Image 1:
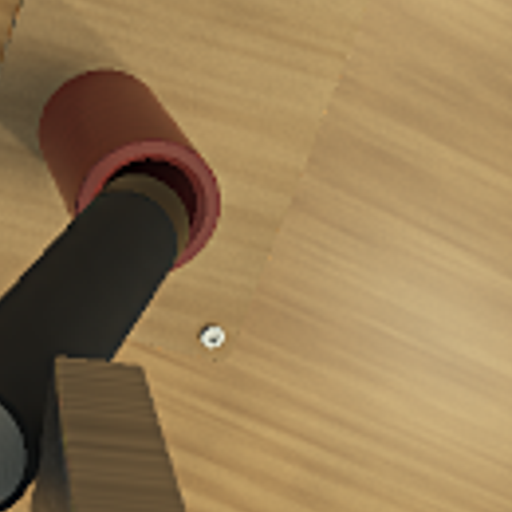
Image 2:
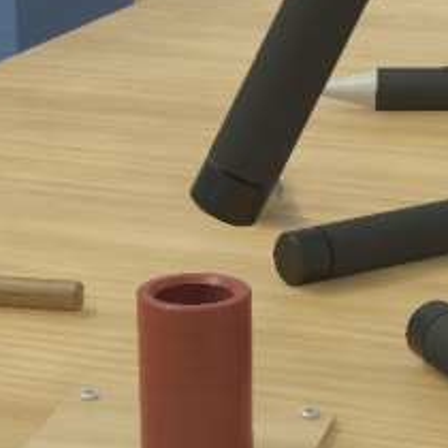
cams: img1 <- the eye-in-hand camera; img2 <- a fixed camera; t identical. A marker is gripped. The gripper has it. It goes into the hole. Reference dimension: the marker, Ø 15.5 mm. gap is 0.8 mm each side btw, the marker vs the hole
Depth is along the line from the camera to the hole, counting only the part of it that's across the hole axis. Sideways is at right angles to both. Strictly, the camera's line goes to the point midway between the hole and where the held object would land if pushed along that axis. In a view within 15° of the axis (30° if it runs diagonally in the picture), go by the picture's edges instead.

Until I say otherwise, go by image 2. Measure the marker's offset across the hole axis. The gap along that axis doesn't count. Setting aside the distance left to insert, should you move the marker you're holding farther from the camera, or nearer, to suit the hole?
Farther

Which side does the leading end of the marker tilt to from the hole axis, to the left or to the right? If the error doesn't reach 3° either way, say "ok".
Left

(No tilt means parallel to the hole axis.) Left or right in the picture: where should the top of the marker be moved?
Left

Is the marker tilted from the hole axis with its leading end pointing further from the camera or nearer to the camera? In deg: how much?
Further, 3°
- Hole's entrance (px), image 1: (148, 209)
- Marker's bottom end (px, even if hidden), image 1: (140, 222)
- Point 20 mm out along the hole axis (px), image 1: (177, 258)
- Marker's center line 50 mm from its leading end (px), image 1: (44, 344)
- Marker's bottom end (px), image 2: (220, 210)
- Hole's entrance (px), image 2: (193, 289)
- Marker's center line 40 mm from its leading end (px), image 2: (305, 40)
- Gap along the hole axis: 19 mm
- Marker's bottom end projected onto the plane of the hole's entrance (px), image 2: (222, 297)
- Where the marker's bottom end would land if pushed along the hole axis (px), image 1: (115, 178)
